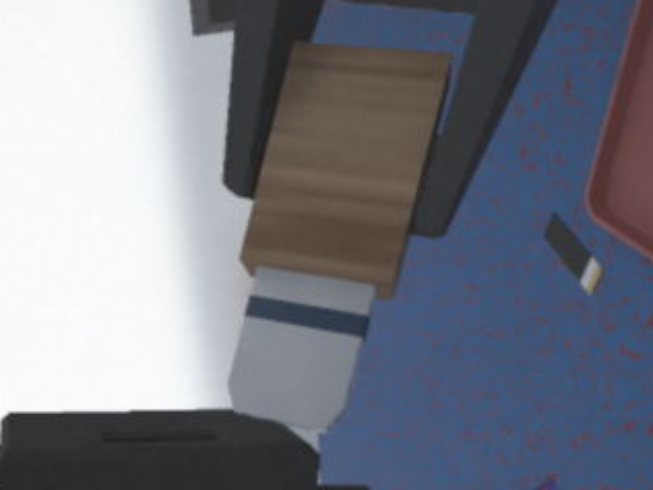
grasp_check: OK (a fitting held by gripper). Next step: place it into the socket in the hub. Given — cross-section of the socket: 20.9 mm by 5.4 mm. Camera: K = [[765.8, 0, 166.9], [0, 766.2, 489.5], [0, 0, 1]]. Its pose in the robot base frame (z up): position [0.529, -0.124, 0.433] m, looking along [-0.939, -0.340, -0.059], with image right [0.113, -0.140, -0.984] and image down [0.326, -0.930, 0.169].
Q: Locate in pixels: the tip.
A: (280, 422)

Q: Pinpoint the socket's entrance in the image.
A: (164, 436)

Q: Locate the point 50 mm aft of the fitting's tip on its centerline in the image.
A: (353, 136)

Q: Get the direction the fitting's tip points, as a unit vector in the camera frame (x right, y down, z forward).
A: [-0.25, 0.97, 0.04]

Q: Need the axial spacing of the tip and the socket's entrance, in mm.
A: 4 mm

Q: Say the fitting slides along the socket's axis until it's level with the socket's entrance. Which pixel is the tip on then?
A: (278, 446)

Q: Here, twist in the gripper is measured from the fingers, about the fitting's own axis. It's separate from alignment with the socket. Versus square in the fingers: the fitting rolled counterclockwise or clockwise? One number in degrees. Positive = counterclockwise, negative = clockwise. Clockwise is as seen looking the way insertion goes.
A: 1.6

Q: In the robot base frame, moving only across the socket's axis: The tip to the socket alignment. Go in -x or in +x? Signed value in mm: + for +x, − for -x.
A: -7

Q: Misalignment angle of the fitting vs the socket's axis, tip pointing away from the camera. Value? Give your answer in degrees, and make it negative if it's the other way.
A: -17.7

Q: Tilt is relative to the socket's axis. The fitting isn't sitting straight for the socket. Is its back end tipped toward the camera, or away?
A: Away

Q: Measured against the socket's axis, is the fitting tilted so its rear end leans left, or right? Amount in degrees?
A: right, 11.4 degrees

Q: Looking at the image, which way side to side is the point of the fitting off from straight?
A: Left

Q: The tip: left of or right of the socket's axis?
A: right

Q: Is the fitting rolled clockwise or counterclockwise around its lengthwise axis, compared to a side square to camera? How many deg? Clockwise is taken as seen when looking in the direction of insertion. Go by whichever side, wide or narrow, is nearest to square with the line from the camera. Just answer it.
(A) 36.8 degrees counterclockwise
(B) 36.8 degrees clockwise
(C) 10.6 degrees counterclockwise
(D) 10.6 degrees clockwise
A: D

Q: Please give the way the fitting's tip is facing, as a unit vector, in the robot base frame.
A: [0.25, -0.88, 0.40]

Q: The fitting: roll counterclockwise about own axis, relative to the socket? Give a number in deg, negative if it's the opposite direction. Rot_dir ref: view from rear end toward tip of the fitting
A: -30.8

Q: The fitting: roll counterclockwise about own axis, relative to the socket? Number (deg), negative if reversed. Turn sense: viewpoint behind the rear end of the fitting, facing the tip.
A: -30.8

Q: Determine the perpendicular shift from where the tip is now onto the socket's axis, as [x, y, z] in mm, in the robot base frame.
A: [-7.2, 3.2, 18.9]

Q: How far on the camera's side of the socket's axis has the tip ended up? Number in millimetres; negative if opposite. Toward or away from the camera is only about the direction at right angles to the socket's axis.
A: 3

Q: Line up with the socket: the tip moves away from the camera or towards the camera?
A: away
